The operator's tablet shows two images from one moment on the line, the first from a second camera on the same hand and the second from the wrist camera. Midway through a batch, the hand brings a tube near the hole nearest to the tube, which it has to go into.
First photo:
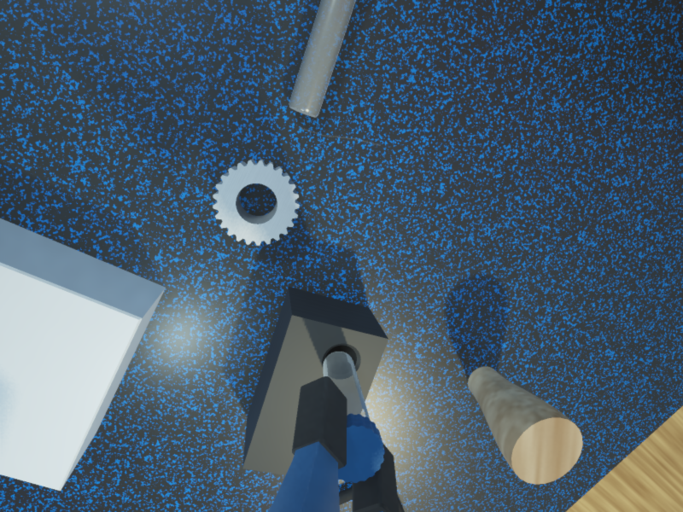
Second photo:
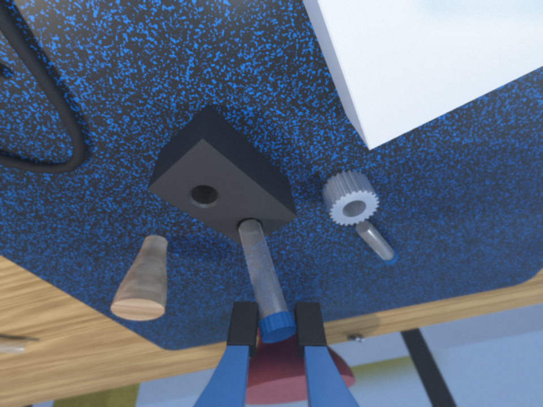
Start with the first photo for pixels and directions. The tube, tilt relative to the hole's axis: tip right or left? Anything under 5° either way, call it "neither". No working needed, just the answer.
neither
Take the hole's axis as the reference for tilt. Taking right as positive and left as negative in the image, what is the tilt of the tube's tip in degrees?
3°
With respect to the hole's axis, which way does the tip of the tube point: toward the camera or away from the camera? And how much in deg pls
away, 9°
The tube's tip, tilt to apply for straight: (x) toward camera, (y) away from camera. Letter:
x
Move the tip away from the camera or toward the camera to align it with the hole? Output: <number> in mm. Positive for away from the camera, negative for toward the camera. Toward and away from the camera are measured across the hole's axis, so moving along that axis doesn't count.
-0.5
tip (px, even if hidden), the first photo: (338, 365)
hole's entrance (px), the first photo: (341, 361)
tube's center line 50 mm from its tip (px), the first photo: (353, 447)
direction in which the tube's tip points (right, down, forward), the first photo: [-0.07, -0.11, 0.99]
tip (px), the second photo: (249, 226)
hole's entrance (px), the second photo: (249, 226)
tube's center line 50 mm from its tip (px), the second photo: (277, 327)
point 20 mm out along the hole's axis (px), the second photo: (251, 260)
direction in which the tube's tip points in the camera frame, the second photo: [-0.27, -0.68, 0.69]
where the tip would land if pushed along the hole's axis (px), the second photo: (249, 224)
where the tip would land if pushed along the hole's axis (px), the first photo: (337, 364)
